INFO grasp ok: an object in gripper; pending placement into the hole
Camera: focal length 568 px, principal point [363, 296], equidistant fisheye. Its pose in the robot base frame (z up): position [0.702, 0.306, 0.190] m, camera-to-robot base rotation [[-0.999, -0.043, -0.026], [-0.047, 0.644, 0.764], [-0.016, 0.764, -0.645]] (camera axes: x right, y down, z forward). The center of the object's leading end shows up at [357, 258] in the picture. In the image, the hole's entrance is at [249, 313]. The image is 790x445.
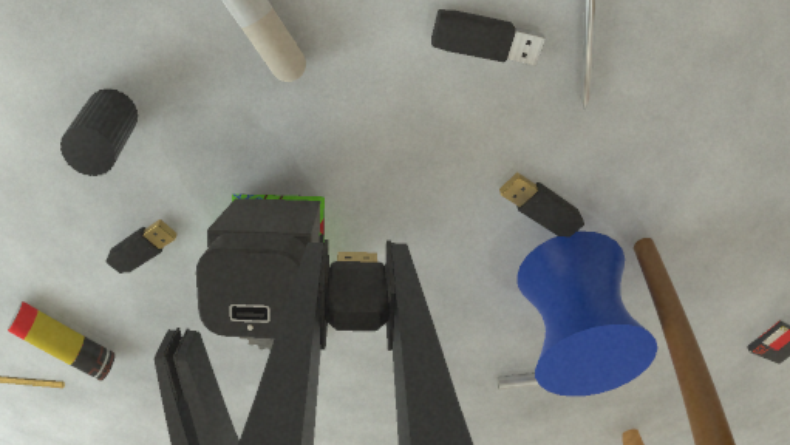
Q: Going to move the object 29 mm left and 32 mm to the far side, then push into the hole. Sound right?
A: No. Twist the object 2 degrees clockwise, as seen from its back end. Then make that move, and slide it straight in.

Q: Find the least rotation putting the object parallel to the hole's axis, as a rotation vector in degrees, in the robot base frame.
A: [0, 0, 0]

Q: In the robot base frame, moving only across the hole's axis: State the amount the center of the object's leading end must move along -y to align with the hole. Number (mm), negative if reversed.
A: -22

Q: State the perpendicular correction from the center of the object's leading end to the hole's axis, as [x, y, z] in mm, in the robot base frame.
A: [35.7, 21.9, 11.2]
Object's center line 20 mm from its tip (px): [357, 282]
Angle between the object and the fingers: 12 degrees
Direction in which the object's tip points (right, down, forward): [-0.01, -0.39, 0.92]
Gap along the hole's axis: 10 mm
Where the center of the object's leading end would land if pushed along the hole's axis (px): [357, 249]
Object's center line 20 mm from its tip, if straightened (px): [357, 282]
